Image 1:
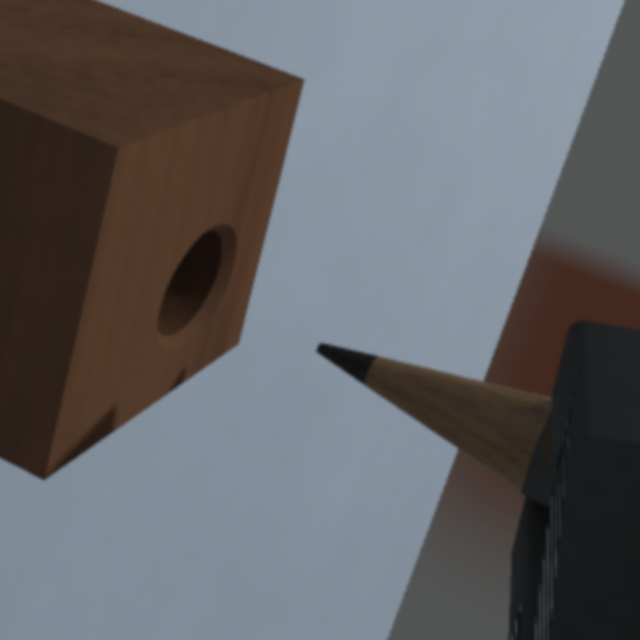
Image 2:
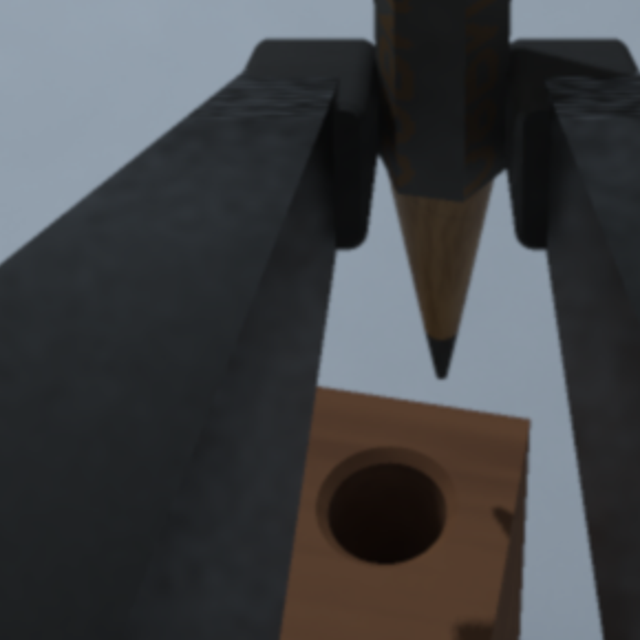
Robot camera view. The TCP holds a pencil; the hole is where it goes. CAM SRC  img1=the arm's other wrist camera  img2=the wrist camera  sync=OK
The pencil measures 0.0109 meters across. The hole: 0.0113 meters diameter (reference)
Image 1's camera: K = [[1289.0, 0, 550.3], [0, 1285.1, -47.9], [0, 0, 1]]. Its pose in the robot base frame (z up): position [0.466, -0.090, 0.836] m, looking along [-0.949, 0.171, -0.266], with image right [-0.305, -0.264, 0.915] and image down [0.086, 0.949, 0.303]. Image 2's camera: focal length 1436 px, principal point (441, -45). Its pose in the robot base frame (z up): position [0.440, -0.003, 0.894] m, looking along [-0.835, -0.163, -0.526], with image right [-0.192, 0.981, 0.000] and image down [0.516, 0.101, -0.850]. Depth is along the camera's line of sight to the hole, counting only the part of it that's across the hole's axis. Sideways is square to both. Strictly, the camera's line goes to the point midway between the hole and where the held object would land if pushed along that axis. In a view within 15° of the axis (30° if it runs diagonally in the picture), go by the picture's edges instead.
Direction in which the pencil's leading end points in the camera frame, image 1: [-0.92, -0.30, 0.27]
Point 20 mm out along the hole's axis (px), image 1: (370, 362)
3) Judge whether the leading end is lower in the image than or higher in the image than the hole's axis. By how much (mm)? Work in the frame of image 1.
Lower, 1 mm
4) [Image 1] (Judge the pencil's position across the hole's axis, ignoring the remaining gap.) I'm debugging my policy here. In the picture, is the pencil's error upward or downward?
Downward
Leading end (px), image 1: (319, 347)
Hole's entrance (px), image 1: (198, 286)
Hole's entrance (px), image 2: (387, 504)
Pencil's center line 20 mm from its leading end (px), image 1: (491, 423)
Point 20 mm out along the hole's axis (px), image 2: (382, 355)
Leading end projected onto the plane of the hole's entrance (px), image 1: (220, 303)
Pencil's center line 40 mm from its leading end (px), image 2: (441, 18)
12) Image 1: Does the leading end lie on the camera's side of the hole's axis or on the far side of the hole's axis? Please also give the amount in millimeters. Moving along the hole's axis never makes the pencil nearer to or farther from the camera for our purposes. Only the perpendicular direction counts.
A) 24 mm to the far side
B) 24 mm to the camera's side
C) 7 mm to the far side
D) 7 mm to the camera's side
C
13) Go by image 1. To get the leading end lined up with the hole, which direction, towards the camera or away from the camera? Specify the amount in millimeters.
Towards, 7 mm
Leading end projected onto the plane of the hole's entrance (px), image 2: (441, 462)
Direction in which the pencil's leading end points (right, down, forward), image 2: [0.00, 0.85, 0.53]
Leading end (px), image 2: (441, 375)
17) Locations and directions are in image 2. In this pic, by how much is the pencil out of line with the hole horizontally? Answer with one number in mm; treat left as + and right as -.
-5 mm
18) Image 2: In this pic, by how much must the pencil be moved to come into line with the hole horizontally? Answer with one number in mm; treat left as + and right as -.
+5 mm
